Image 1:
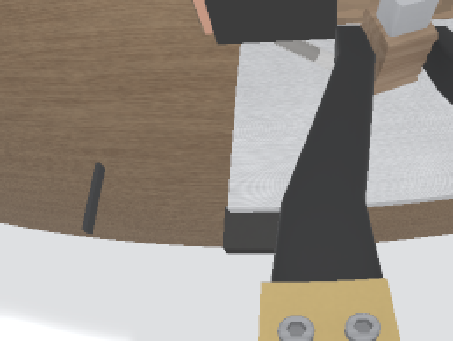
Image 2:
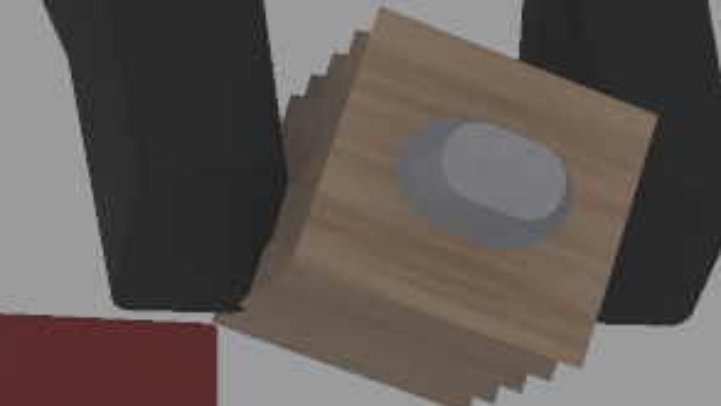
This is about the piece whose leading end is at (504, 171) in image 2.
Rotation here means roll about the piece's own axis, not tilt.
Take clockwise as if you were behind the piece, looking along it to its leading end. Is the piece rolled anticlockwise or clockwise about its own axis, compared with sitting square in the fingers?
anticlockwise

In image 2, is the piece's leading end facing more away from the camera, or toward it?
toward

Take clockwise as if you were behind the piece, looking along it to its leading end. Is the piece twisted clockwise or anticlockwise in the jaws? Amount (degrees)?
anticlockwise, 18°

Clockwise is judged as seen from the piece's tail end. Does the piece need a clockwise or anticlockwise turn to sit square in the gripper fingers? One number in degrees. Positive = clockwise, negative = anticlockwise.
18
